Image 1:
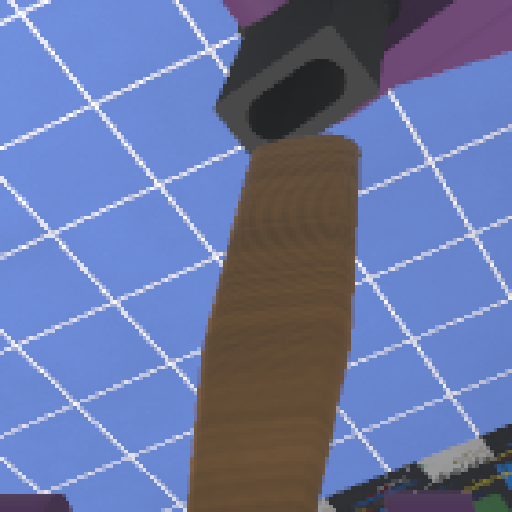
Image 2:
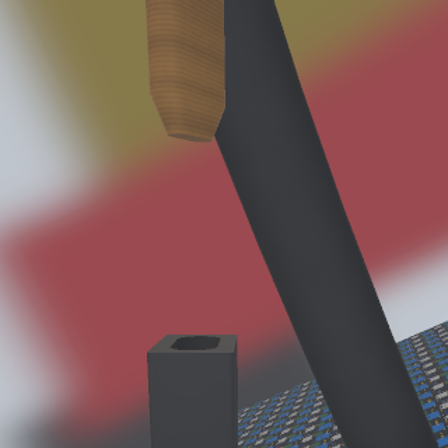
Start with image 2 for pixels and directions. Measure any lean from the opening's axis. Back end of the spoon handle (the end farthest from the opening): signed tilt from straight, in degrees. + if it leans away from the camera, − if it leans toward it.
-2°

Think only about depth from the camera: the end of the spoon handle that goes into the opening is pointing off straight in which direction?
Away from the camera

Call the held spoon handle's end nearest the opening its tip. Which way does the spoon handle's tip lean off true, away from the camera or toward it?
Away

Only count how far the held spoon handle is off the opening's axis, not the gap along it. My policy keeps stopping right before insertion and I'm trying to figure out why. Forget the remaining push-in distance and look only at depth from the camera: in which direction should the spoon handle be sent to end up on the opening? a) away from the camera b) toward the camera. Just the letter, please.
a

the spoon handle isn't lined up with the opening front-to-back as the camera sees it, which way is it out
forward, toward the camera

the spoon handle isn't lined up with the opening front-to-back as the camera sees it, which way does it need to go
back, away from the camera
